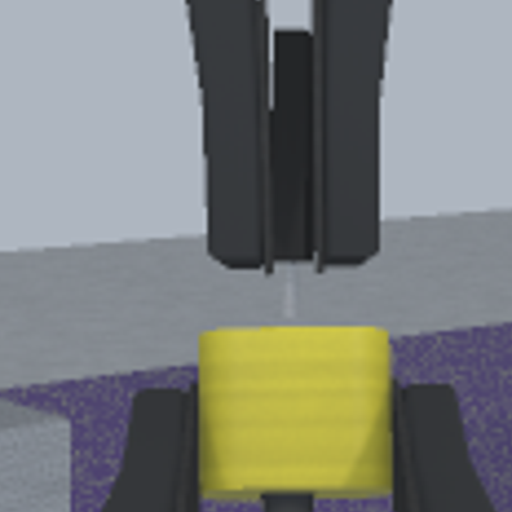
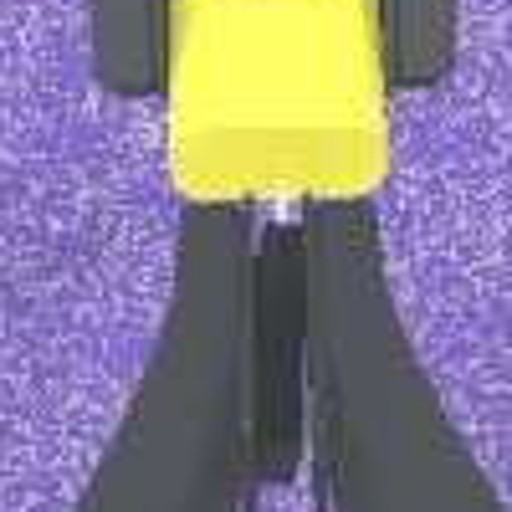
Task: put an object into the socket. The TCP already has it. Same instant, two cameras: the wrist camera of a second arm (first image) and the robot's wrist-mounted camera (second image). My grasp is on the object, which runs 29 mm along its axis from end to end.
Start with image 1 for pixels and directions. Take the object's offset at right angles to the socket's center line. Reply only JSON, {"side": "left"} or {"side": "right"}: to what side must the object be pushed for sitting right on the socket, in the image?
{"side": "left"}
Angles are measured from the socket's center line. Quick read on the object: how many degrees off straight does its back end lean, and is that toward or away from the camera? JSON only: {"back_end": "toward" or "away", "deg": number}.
{"back_end": "toward", "deg": 11}
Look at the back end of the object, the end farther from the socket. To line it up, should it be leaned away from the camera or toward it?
Away
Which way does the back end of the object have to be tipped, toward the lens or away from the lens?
Away from the lens
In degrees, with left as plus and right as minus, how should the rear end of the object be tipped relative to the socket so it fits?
+2°
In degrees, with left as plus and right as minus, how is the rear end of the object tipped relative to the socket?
-2°
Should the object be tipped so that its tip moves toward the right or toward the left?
Its tip should move toward the right.
